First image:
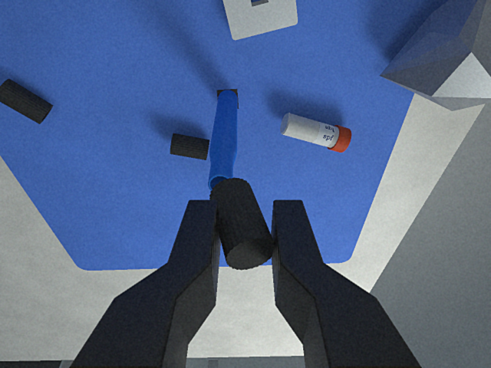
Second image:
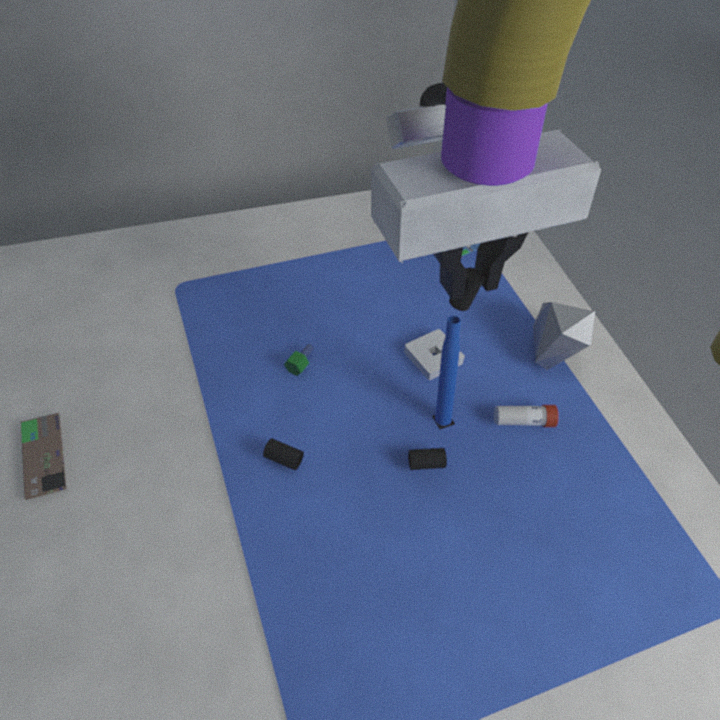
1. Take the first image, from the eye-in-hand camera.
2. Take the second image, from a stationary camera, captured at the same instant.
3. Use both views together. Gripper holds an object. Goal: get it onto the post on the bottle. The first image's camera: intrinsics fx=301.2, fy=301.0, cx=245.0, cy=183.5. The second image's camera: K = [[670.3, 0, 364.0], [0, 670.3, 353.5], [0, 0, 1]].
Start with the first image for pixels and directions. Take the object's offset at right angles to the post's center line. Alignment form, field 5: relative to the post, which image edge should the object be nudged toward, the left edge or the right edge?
Left edge

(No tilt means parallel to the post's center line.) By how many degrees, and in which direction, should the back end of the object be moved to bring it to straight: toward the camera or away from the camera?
8°, toward the camera

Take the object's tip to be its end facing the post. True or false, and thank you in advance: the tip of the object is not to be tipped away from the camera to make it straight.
False

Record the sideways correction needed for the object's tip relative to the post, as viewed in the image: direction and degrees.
Right, 15°

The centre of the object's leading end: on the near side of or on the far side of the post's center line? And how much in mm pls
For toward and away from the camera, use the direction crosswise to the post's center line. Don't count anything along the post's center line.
near side, 3.9 mm

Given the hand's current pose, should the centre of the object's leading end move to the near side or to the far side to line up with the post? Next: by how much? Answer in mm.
far side, 3.9 mm
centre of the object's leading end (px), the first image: (230, 194)
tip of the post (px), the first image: (220, 184)
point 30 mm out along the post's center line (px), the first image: (216, 233)
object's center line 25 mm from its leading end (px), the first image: (248, 245)
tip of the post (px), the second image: (454, 319)
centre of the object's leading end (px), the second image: (459, 303)
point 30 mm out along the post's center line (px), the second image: (457, 287)
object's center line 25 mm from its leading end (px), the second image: (472, 278)
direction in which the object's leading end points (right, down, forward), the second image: [-0.28, 0.67, 0.69]
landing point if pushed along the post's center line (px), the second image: (457, 315)
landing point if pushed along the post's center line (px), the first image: (231, 177)

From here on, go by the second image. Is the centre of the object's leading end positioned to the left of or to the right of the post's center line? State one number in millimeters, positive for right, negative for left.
+2.4
